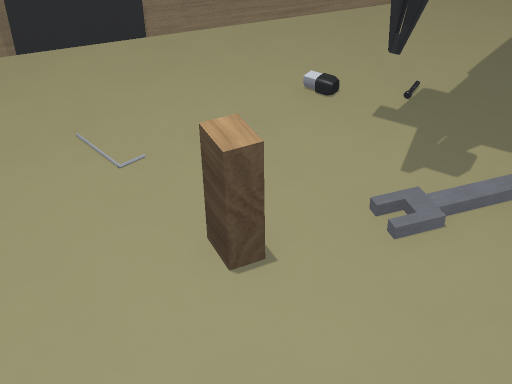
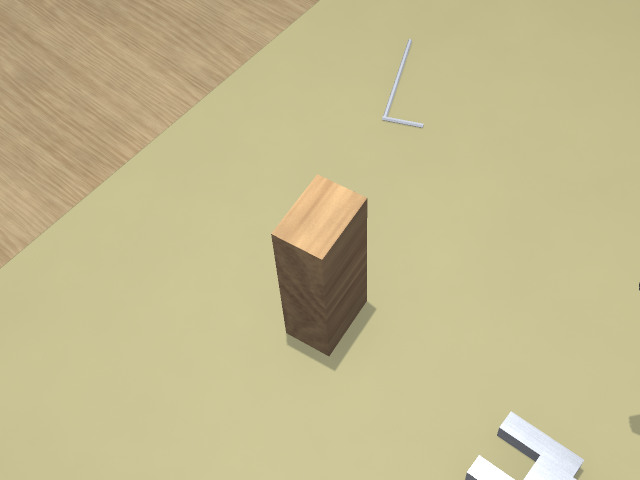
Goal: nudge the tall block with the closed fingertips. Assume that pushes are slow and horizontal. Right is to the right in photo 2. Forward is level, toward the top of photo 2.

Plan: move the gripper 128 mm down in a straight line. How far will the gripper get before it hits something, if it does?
About 116 mm
